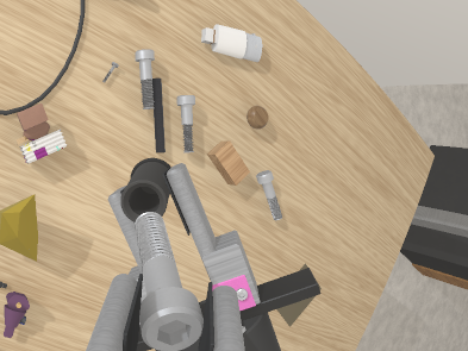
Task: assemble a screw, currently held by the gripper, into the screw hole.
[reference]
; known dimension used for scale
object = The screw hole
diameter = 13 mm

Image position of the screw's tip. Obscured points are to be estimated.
(149, 224)
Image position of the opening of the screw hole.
(143, 202)
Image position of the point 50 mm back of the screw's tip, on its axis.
(169, 312)
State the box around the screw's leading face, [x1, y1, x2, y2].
[134, 211, 163, 236]
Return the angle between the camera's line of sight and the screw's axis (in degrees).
33°
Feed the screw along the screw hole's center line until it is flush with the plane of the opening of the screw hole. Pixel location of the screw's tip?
(152, 214)
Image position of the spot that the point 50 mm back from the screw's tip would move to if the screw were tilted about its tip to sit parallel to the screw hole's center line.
(130, 285)
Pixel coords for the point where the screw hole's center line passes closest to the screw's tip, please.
(139, 212)
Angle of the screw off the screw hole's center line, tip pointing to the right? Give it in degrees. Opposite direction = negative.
-16
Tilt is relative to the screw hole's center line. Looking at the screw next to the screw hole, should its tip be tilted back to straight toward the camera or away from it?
Its tip should be tilted back away from the camera.
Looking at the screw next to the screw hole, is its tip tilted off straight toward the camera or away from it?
Its tip is tilted off toward the camera.
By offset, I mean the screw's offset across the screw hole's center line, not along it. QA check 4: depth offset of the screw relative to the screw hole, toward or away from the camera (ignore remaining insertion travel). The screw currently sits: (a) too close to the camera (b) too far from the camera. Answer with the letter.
b
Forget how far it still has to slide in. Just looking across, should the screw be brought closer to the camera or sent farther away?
closer
